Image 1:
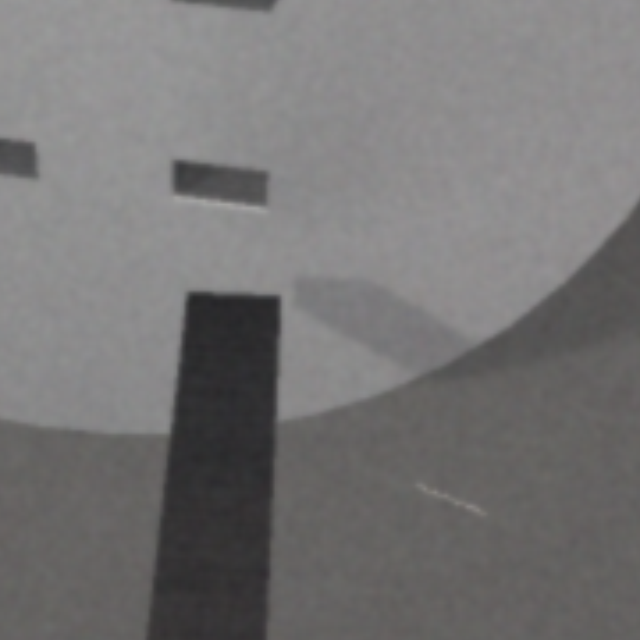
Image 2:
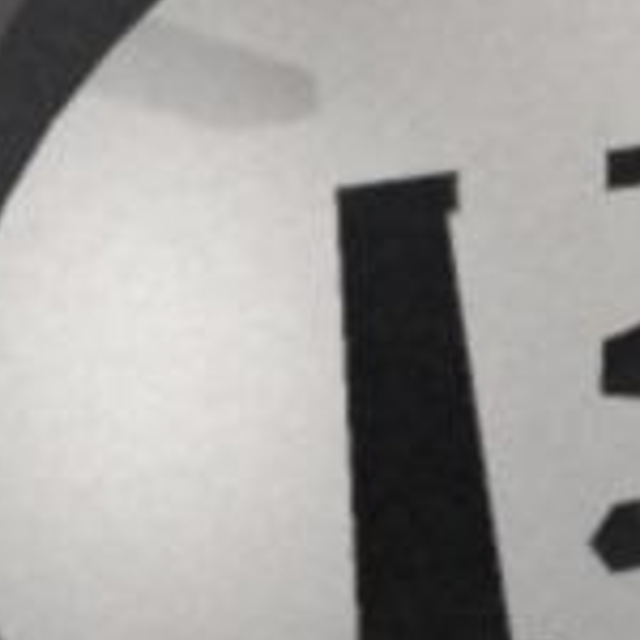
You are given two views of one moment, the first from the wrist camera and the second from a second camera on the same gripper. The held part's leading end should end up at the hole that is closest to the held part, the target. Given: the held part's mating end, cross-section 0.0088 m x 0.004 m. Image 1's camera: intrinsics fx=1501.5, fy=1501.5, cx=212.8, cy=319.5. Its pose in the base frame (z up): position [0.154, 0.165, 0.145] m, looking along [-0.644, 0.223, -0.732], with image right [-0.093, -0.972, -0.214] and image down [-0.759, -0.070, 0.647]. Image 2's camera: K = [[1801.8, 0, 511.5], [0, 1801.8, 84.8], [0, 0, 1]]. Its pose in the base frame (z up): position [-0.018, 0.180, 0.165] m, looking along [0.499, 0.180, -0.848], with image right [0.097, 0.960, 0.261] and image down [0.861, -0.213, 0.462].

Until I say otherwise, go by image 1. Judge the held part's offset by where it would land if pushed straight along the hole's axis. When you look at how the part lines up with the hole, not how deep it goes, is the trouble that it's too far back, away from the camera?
Yes
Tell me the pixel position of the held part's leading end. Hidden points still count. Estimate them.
(234, 307)
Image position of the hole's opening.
(220, 185)
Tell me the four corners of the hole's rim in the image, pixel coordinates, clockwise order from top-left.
(173, 161), (267, 173), (266, 209), (174, 197)
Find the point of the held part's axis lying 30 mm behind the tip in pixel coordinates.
(214, 557)
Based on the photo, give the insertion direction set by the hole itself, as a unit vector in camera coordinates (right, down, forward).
[0.21, -0.65, 0.73]
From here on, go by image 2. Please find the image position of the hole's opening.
(408, 199)
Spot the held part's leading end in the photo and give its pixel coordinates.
(389, 201)
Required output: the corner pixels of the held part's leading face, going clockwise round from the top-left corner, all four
(334, 184), (442, 177), (444, 218), (337, 225)
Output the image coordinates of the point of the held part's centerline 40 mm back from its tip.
(422, 536)
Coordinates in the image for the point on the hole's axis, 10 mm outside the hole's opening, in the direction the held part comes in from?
(433, 260)
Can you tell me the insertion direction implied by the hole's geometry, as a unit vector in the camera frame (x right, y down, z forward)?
[-0.26, -0.46, 0.85]
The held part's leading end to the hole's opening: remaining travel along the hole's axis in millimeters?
10 mm
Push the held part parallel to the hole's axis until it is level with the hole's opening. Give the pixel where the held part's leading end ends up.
(366, 142)
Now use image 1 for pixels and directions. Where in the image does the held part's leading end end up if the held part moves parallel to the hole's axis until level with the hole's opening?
(254, 243)
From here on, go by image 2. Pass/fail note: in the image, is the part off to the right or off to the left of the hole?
Off to the left
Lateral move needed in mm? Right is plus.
2 mm
